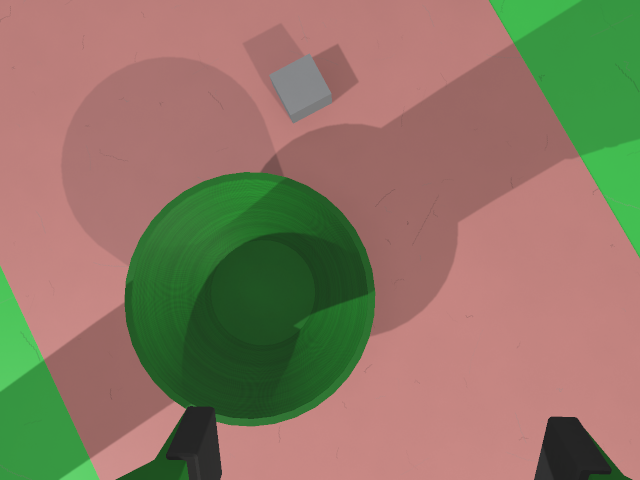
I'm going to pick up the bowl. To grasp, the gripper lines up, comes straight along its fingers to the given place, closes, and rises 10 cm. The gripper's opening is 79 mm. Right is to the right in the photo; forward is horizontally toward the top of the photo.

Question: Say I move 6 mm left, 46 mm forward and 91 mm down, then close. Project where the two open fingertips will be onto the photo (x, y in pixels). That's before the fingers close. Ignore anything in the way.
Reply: (261, 262) and (433, 265)

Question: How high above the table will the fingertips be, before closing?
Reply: 53 mm

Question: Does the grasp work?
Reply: No
